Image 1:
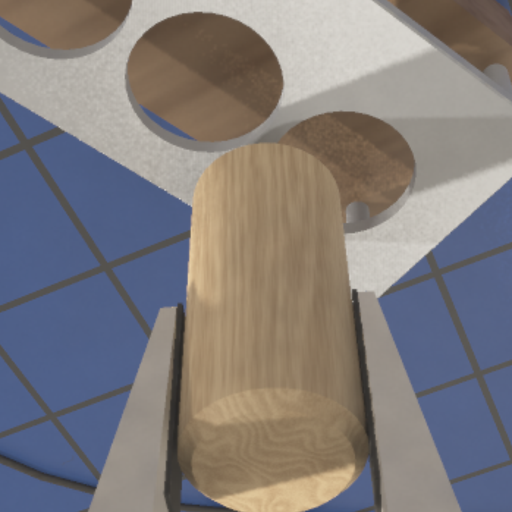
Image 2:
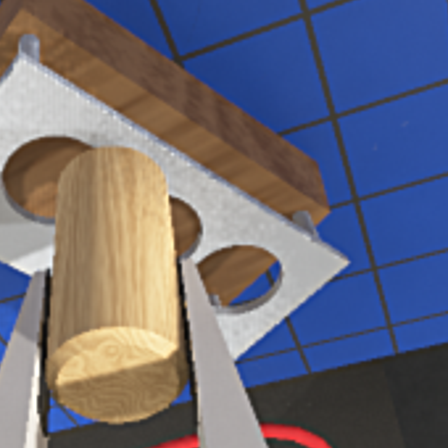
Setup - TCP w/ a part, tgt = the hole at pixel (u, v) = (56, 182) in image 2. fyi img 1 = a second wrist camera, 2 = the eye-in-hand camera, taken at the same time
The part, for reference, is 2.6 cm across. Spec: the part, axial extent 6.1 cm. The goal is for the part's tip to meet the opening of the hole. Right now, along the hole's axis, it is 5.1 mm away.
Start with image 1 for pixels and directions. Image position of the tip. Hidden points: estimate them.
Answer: (266, 198)
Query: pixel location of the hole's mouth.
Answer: (341, 175)
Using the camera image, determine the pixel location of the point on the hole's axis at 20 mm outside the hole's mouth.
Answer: (344, 245)
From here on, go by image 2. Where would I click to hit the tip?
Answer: (112, 187)
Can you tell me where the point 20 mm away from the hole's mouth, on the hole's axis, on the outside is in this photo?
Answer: (57, 234)
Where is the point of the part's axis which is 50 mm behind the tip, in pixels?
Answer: (116, 342)
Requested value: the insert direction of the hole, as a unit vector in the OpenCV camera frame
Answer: [-0.08, -0.66, 0.75]
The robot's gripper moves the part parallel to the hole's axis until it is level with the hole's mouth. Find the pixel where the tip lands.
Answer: (111, 174)
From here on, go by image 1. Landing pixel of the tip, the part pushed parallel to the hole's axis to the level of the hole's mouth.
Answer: (267, 181)
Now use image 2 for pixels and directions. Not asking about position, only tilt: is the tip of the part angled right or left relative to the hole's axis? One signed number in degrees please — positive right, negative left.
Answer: 3
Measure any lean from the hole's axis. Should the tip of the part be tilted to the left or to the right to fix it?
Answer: The tip should be tilted to the left.
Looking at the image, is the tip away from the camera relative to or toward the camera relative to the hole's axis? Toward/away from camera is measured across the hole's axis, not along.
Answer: toward
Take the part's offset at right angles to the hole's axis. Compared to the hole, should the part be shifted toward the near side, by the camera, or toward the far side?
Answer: Toward the far side, 1.4 mm.
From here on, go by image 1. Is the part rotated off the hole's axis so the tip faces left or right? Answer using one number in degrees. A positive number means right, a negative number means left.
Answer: -3
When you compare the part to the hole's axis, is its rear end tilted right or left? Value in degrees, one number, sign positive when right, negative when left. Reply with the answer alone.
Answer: 3
